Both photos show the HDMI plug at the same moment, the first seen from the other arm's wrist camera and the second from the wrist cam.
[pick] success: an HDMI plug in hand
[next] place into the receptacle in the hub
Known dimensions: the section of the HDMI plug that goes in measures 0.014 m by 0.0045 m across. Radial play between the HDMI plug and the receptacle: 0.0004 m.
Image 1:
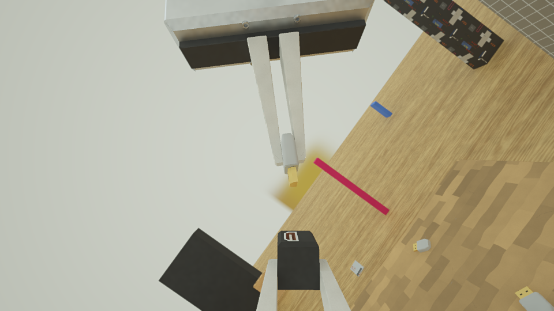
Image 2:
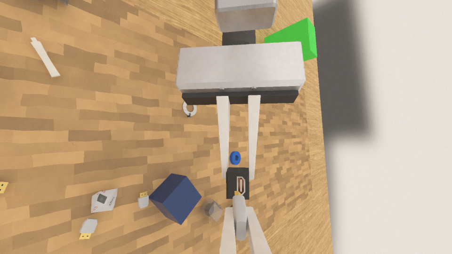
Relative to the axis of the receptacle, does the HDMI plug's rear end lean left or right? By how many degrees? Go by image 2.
right, 7.9°
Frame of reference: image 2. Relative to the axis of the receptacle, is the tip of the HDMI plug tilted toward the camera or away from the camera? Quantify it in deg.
toward, 14.3°
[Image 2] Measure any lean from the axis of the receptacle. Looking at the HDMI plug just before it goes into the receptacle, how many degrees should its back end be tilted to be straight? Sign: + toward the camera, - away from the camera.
+14.3°
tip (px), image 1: (293, 184)
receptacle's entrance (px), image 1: (290, 236)
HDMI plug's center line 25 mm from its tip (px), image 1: (287, 144)
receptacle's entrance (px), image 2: (241, 185)
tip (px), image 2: (237, 198)
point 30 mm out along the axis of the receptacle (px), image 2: (240, 199)
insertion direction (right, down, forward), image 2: [0.11, -0.01, 0.99]
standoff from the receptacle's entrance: 0.0287 m
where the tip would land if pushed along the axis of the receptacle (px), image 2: (238, 185)
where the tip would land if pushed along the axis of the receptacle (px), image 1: (294, 236)
